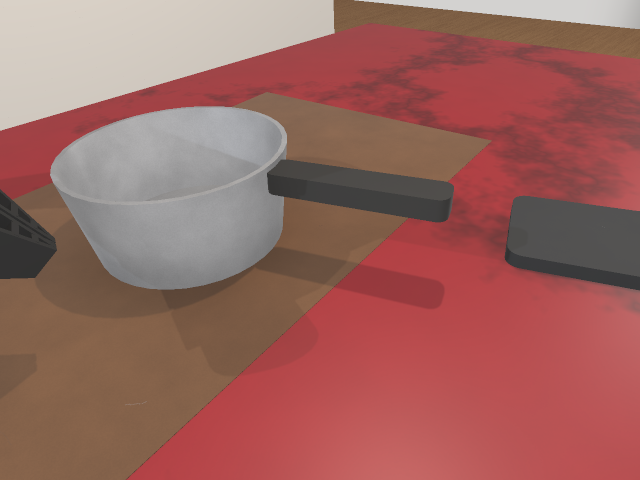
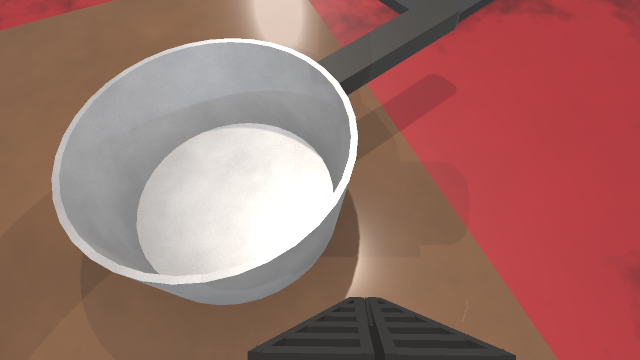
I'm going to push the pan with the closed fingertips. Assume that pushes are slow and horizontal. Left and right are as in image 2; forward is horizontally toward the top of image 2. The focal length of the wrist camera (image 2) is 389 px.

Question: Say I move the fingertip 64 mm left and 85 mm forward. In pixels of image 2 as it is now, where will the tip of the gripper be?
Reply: (232, 150)

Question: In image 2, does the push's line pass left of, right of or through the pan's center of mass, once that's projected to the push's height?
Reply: Through it

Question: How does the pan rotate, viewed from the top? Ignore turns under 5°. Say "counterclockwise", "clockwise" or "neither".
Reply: neither

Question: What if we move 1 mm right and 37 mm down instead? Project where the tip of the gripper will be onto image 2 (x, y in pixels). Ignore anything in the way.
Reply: (362, 336)

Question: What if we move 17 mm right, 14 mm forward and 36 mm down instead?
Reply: (393, 305)

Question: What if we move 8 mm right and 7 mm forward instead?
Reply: (383, 300)

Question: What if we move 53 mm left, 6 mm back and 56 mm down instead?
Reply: (257, 355)
